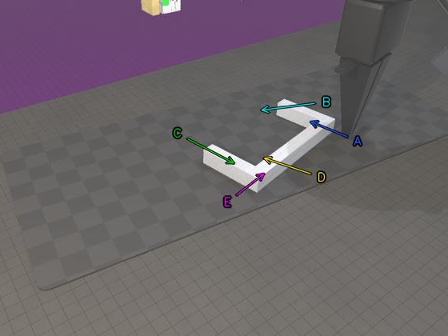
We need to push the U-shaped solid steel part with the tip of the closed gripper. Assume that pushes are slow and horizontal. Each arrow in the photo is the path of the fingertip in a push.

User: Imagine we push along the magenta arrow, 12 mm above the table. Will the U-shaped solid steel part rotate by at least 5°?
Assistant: No.
